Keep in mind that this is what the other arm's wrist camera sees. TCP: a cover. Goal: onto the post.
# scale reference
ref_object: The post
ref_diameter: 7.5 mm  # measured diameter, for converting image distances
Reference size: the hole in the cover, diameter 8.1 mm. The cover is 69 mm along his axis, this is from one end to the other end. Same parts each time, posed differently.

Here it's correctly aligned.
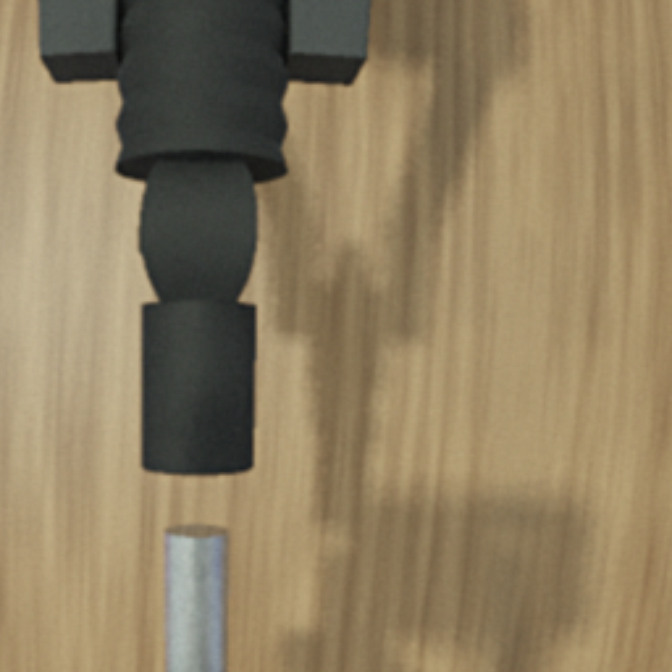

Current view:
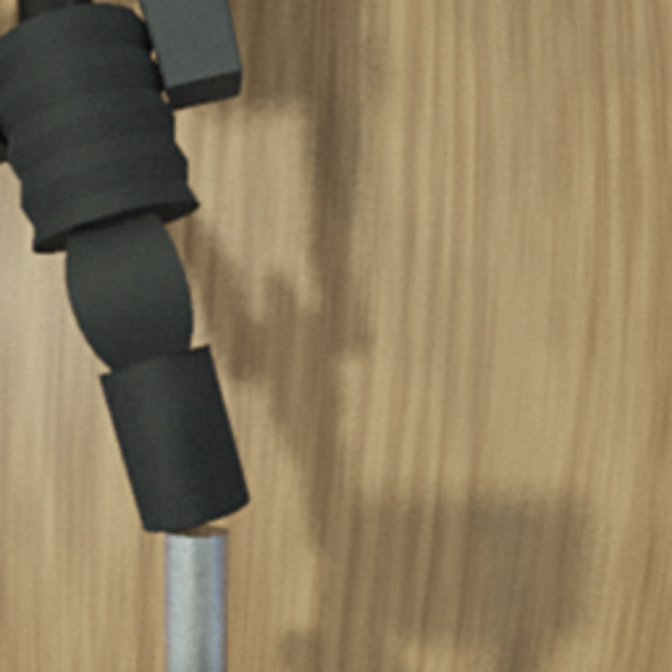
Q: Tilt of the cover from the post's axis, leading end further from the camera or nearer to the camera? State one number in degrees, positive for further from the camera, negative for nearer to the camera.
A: 0.8
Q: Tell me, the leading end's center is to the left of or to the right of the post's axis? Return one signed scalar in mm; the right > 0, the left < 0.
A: 0.0

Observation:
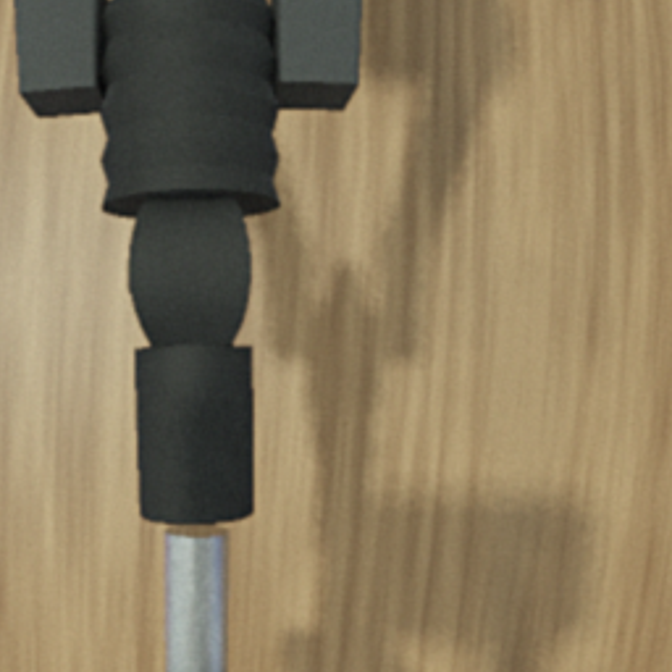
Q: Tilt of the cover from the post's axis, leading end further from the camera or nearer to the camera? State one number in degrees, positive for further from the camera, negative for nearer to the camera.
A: -0.3
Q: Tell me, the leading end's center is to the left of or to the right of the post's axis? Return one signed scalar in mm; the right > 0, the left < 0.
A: 0.0

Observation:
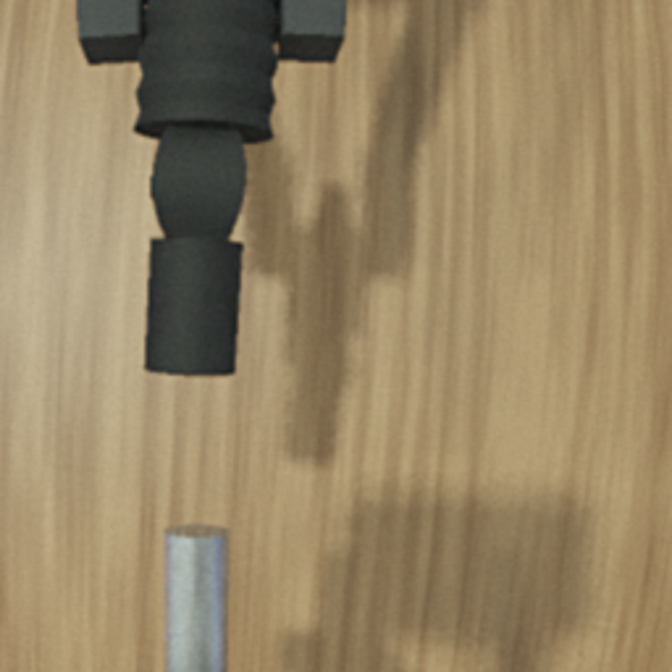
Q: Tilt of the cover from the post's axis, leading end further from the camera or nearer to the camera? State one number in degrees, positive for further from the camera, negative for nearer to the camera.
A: 4.6
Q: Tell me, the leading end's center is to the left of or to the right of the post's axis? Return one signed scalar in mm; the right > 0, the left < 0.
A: -1.1

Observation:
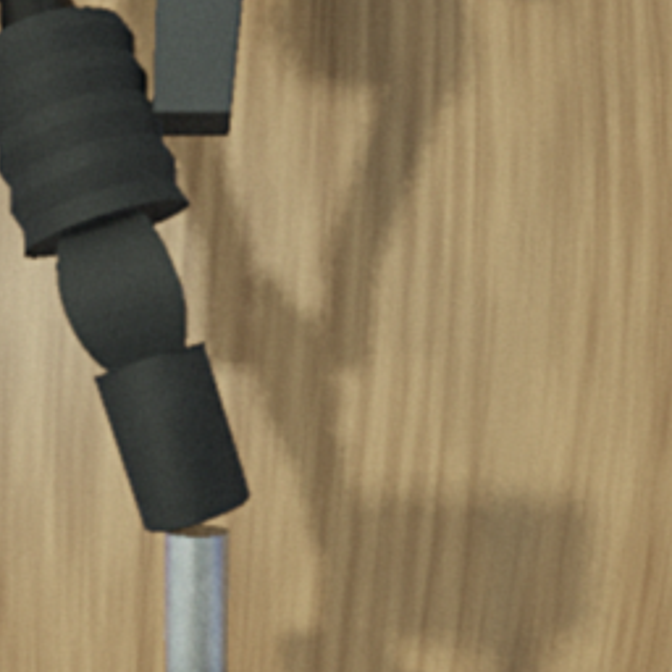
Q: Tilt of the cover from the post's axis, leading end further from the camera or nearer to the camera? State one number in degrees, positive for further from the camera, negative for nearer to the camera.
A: 0.6
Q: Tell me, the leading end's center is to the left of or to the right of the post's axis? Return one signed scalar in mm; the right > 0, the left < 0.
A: 0.1

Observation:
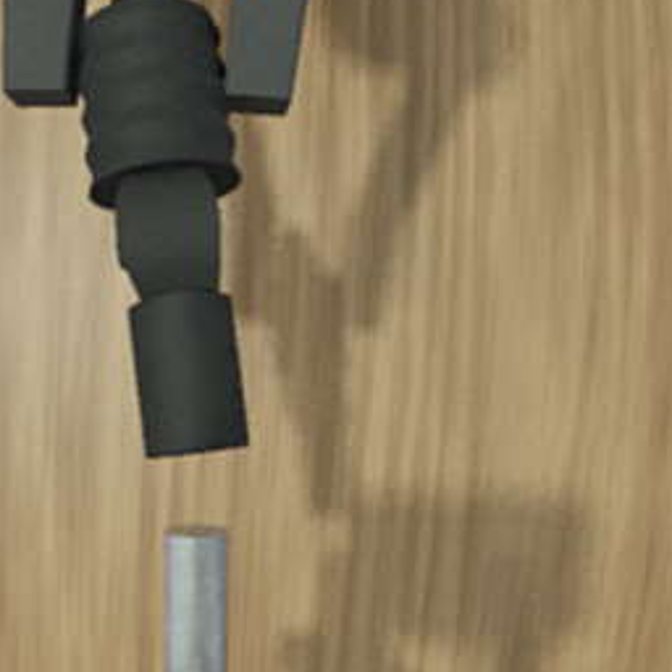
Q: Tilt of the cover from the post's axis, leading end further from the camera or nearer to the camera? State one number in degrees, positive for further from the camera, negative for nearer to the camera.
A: -8.4
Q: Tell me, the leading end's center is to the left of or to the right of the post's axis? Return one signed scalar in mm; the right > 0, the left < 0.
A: 0.0

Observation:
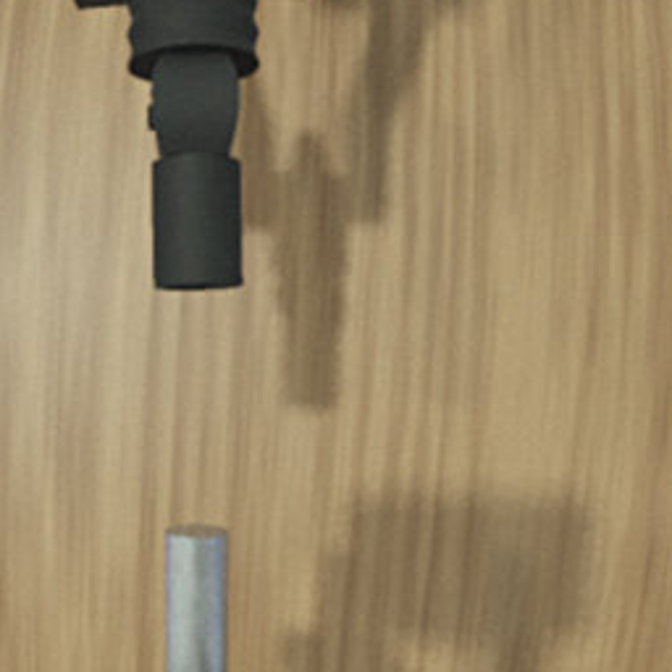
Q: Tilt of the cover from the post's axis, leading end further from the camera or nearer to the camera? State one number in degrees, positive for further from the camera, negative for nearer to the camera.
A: 0.1
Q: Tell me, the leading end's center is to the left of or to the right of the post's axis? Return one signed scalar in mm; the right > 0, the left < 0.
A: -0.1

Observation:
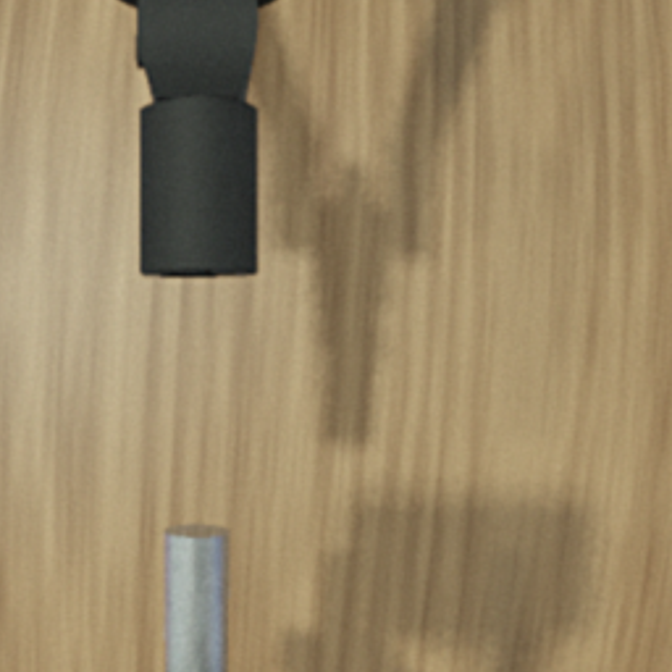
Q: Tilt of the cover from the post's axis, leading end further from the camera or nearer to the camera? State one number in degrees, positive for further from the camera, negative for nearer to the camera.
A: 2.1
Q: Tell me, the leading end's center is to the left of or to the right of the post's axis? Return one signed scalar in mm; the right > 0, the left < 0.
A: 0.0
